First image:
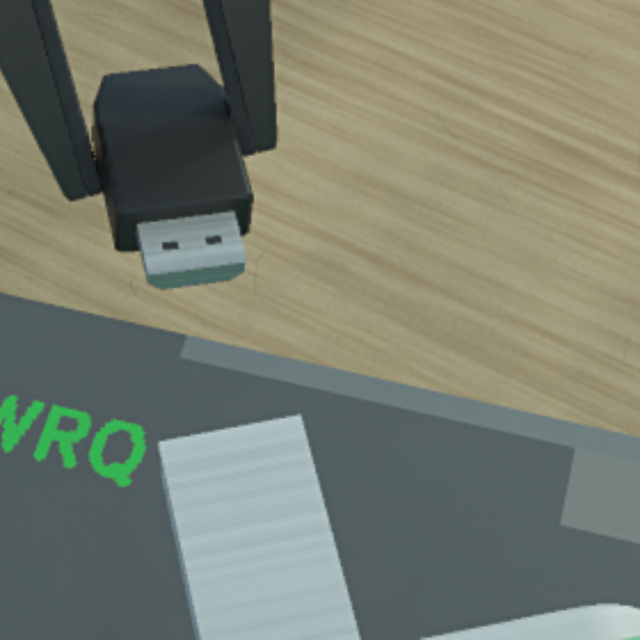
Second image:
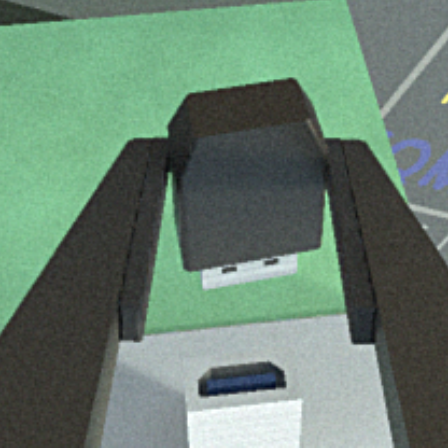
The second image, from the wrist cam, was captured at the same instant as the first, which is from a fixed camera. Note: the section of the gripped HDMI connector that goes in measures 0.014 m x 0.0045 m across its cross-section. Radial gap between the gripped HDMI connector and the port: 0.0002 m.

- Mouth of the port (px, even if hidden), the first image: (230, 446)
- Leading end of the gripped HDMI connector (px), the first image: (197, 277)
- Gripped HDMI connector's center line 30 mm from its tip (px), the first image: (157, 113)
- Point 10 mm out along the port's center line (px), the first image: (215, 382)
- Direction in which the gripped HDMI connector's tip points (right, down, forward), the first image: [0.20, 0.73, -0.65]
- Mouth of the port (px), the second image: (241, 378)
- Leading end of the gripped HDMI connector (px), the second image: (246, 269)
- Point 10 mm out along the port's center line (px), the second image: (241, 346)
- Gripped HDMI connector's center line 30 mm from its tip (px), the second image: (246, 135)
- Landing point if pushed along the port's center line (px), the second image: (246, 368)
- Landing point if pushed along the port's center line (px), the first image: (239, 451)
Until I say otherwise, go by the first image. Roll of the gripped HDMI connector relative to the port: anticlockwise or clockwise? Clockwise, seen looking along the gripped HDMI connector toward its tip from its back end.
Anticlockwise
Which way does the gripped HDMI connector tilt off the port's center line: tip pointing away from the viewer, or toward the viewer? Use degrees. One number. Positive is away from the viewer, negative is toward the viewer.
0
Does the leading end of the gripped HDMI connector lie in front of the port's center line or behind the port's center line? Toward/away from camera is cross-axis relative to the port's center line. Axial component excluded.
Behind
